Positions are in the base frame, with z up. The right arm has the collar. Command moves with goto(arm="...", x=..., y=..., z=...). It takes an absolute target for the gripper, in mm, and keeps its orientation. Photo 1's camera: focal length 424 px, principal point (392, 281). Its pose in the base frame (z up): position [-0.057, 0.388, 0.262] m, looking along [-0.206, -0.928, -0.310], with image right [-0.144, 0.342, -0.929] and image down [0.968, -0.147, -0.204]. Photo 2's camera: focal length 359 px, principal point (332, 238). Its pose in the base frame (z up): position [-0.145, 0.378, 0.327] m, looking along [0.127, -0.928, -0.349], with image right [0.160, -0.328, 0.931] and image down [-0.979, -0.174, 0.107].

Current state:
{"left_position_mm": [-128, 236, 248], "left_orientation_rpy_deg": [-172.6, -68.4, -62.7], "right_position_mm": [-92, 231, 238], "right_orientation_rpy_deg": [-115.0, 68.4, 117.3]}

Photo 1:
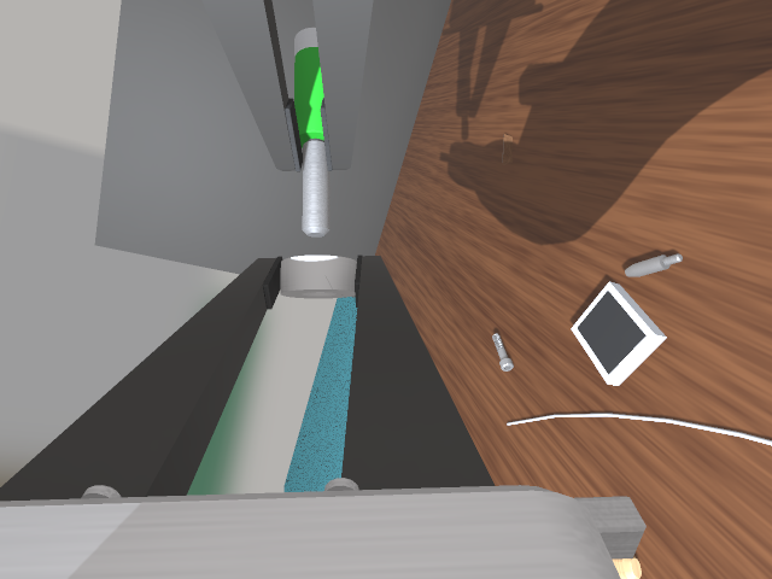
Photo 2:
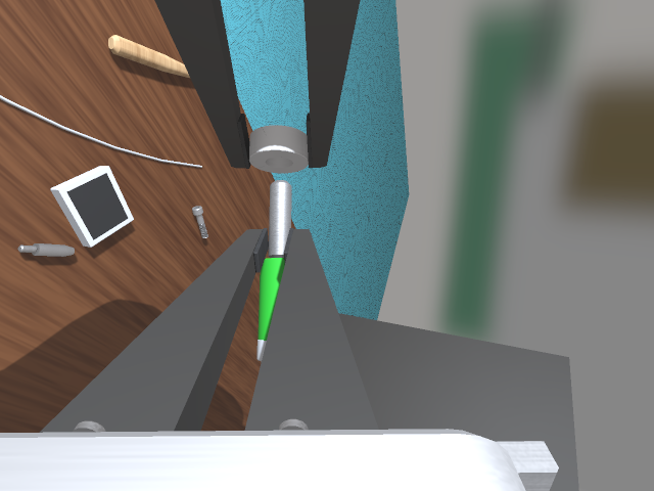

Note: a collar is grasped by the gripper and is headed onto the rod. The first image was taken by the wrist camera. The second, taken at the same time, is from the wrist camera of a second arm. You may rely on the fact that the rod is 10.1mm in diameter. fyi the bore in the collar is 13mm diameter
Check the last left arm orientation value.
[-172.6, -68.4, -62.7]
